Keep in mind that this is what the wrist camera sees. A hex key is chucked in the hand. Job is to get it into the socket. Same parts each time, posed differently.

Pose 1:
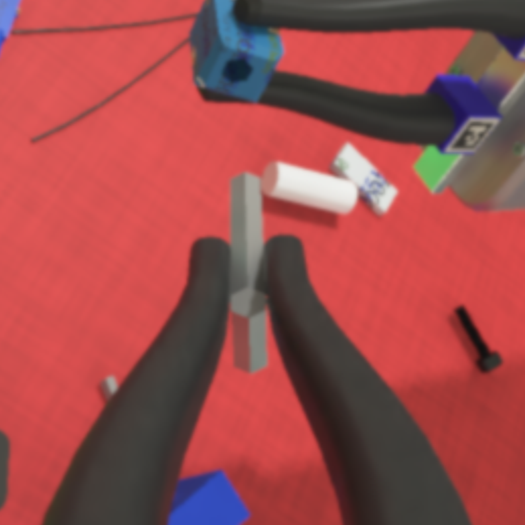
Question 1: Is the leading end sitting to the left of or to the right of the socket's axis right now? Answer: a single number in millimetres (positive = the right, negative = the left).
-1.7
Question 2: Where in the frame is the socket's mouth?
x=237, y=70
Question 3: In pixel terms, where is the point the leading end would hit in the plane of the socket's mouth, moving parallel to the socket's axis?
x=231, y=82
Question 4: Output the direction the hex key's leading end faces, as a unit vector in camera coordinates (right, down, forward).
[-0.04, -0.65, 0.76]

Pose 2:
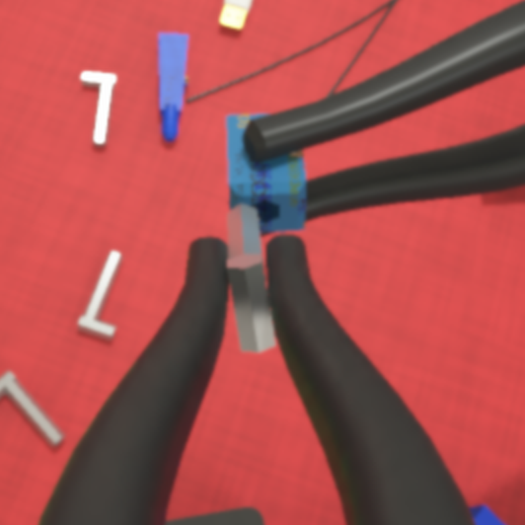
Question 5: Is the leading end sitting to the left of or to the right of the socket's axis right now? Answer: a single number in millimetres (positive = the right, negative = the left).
-4.7
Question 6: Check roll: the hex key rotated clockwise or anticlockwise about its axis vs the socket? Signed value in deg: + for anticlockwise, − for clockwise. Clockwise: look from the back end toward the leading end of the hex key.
+6.8
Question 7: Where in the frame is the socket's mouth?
x=264, y=211
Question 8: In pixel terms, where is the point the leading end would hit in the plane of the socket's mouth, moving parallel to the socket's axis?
x=242, y=212
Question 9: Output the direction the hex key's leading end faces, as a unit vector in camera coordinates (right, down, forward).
[-0.05, -0.25, 0.97]

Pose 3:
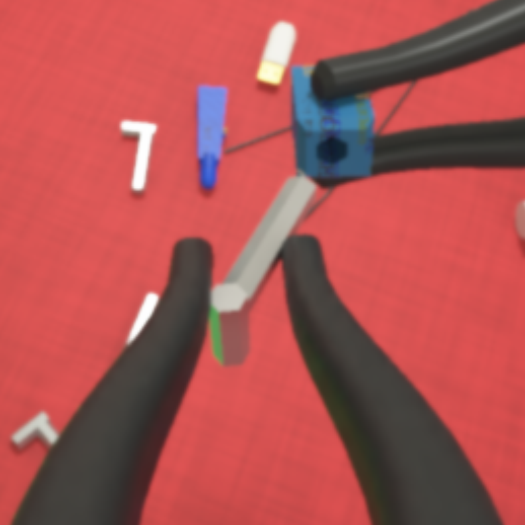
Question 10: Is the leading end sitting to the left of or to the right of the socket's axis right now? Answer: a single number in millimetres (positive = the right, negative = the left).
-7.1
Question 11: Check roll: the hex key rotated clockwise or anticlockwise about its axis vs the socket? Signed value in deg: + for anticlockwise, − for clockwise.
0.0
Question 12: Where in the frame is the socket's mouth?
x=332, y=150
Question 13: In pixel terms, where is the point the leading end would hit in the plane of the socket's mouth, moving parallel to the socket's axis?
x=300, y=158
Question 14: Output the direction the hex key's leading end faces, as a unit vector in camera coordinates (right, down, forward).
[0.40, -0.61, 0.68]

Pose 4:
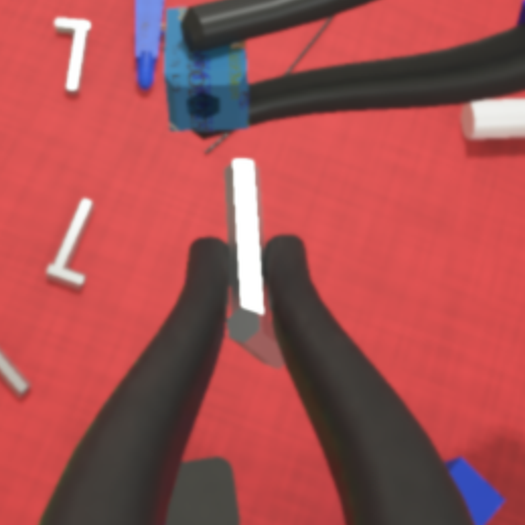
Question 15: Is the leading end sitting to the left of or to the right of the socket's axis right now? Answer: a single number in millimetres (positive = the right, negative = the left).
+7.6
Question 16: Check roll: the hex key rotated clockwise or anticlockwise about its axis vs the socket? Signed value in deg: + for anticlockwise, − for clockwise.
+23.6
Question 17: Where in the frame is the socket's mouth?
x=203, y=105
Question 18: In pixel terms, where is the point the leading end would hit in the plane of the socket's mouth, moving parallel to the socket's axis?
x=240, y=142
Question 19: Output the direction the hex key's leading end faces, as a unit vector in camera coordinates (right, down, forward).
[-0.07, -0.84, 0.54]
